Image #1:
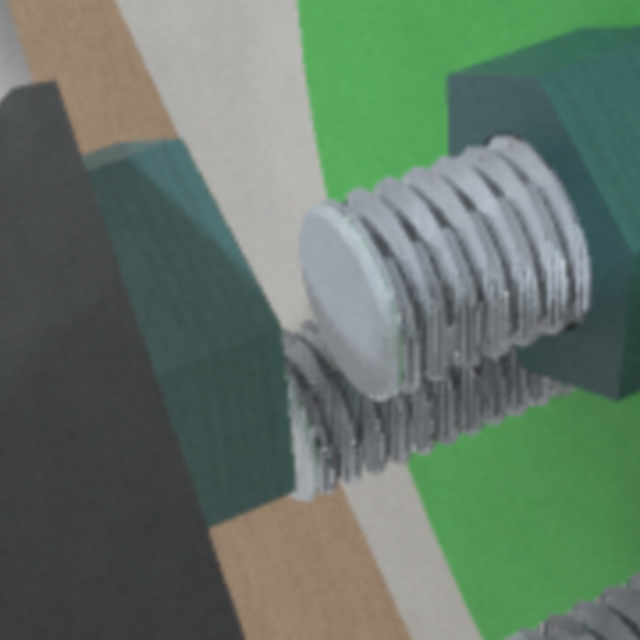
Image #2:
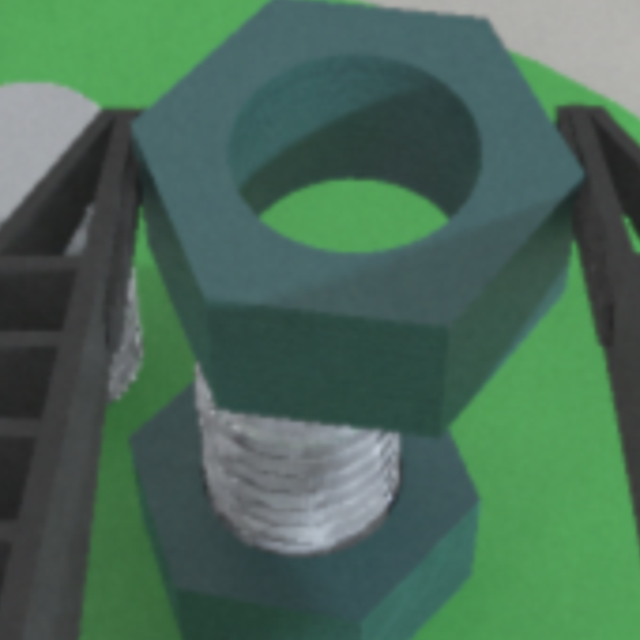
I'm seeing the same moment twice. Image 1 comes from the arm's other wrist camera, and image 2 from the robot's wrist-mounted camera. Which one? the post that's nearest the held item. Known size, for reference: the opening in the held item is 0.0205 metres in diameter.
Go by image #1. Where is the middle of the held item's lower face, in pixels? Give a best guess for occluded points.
(206, 309)
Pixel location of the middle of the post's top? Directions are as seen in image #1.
(342, 306)
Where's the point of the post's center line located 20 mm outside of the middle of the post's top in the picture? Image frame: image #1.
(145, 380)
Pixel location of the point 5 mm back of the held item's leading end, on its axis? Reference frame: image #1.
(155, 329)
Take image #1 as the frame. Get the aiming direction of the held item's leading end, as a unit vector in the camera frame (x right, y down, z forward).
[0.91, -0.33, 0.27]
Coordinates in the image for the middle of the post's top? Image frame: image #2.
(298, 354)
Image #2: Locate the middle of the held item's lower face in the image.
(354, 271)
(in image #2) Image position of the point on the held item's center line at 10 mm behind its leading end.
(354, 202)
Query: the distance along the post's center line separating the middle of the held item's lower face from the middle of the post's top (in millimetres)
13.2
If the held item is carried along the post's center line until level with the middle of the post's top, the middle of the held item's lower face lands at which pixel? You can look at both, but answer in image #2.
(353, 357)
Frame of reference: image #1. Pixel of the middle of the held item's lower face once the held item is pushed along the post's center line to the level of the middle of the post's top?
(337, 260)
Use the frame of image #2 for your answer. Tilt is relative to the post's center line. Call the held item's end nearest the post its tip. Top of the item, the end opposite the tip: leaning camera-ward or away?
Camera-ward
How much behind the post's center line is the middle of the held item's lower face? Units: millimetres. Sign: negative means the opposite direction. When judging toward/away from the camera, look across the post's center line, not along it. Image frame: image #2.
-0.3
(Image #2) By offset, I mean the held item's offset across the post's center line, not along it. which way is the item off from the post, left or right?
right
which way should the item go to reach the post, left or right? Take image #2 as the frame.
left
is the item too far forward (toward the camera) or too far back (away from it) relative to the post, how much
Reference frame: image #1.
too far forward, 3.0 mm
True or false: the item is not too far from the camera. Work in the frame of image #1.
True
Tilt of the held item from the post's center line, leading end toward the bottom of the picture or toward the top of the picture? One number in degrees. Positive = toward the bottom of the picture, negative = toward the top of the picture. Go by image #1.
-1
